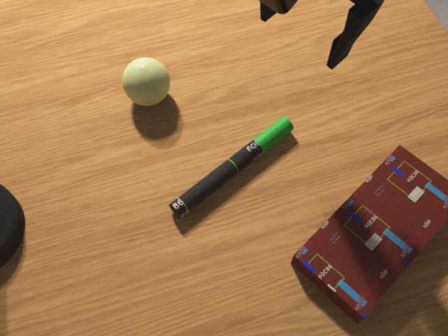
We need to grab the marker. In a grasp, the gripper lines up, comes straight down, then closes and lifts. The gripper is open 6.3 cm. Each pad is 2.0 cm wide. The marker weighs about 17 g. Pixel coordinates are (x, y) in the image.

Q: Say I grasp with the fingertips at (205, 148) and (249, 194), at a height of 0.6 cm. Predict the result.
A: It's held firmly, and lifts cleanly.
